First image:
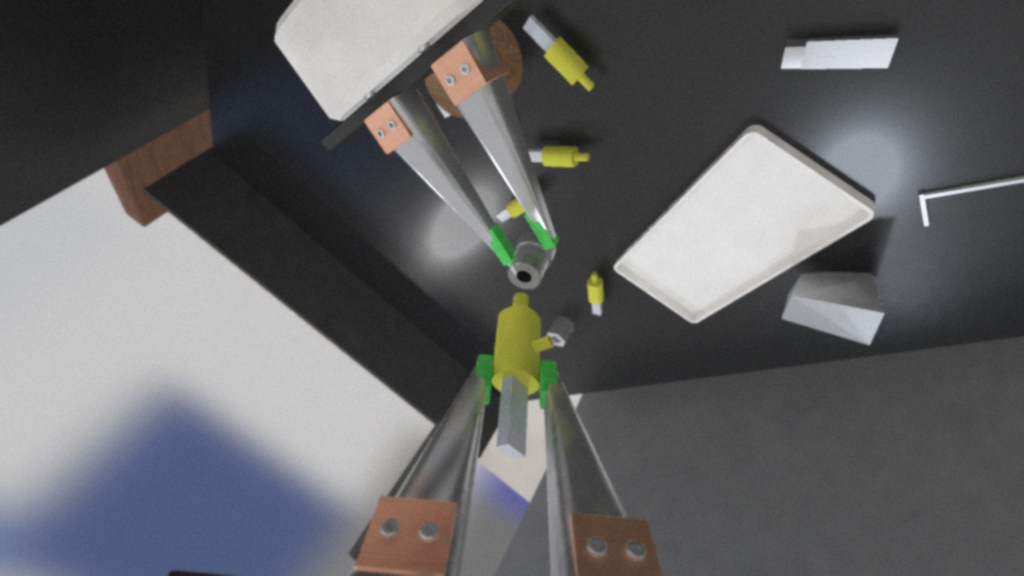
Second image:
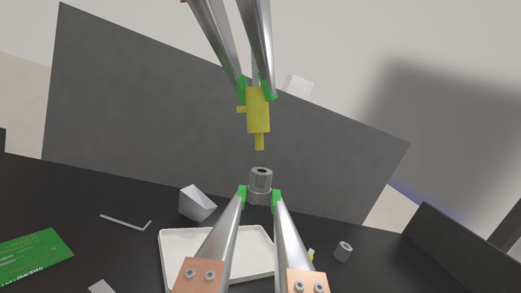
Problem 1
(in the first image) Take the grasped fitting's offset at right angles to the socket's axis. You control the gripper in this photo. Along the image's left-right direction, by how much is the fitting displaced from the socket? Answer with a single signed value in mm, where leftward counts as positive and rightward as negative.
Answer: -2.5 mm

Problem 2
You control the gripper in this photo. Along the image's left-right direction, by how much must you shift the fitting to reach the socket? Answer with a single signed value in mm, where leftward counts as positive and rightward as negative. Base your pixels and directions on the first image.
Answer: +2.5 mm

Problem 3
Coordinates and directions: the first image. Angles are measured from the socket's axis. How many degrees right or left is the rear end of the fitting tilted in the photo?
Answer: 13° right.

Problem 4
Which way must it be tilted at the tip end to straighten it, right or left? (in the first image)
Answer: right

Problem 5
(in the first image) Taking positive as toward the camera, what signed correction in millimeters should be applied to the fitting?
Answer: -2.9 mm
